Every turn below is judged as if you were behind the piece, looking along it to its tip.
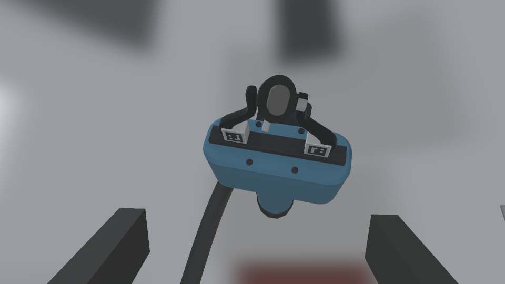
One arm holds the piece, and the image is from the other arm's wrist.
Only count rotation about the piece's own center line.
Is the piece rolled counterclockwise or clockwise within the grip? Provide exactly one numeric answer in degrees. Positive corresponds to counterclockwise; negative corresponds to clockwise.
7
